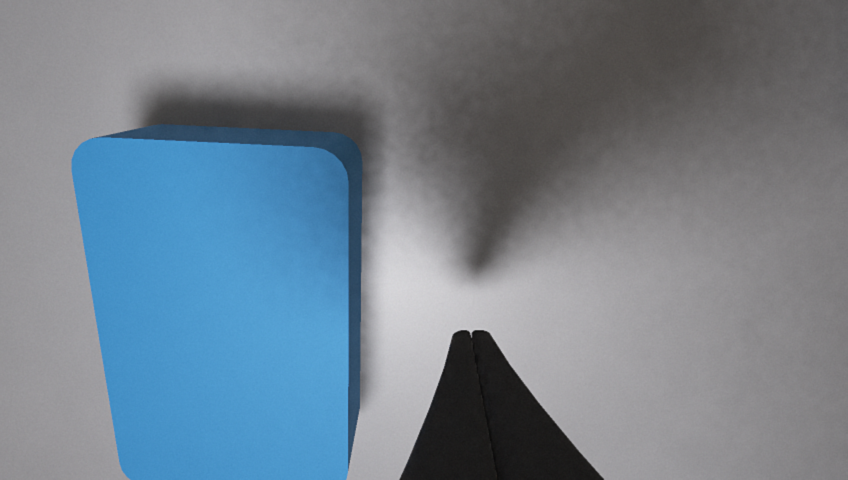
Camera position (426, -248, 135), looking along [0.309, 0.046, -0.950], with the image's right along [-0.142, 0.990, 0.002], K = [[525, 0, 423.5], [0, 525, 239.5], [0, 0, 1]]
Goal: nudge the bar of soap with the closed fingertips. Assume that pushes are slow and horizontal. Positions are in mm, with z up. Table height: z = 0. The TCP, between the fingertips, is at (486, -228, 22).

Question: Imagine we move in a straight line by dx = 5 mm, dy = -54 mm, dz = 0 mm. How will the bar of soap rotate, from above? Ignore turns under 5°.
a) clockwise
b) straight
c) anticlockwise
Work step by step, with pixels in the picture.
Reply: The push goes from (470, 337) to (244, 325).
In the picture, it goes mostly left.
The center of mass is at (242, 311). Projected to the push's height, it's at (230, 327).
The push's line passes through the center of mass.
Pushing left, through the center of mass, slides it with almost no turn.
Answer: b

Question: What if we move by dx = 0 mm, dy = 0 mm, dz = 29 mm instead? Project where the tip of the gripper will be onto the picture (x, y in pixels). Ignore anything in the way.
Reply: (484, 411)

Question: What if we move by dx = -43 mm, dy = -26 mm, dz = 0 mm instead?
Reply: (386, 141)
